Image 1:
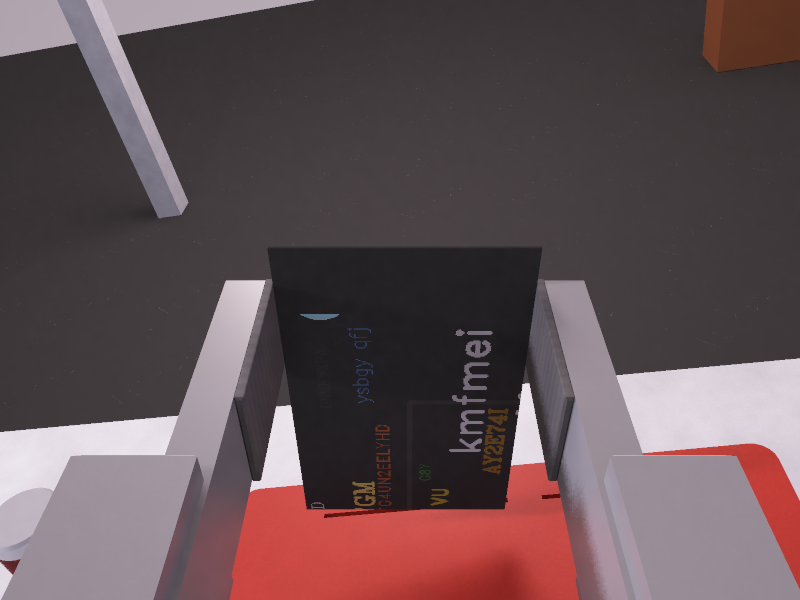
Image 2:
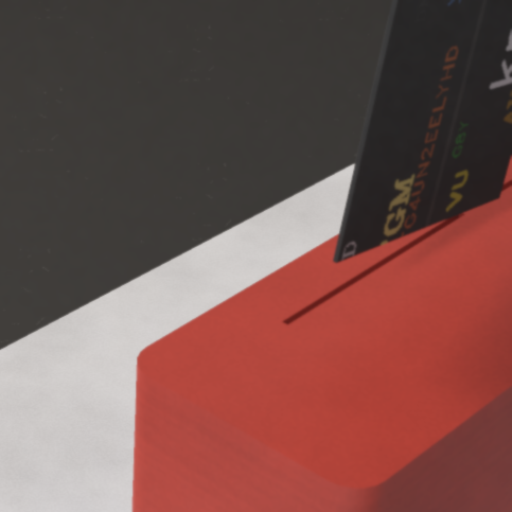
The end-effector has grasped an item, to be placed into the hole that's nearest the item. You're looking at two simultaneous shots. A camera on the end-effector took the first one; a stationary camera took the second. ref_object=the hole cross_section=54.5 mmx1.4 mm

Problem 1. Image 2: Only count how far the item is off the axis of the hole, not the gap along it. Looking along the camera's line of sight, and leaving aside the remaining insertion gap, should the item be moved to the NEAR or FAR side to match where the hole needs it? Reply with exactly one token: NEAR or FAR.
FAR
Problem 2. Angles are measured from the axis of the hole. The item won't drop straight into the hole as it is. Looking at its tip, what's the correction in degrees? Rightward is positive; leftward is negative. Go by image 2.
+5°
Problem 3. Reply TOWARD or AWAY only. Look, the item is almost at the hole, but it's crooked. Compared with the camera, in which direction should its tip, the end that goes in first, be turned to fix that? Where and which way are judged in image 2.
AWAY
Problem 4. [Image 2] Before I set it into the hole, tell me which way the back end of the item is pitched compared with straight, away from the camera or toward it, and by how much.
Away from the camera by 9°
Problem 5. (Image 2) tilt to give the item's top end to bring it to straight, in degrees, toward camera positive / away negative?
+9°
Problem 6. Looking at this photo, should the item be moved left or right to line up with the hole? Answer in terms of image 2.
It should be moved left.
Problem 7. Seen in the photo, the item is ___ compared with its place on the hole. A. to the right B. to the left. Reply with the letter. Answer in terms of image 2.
A
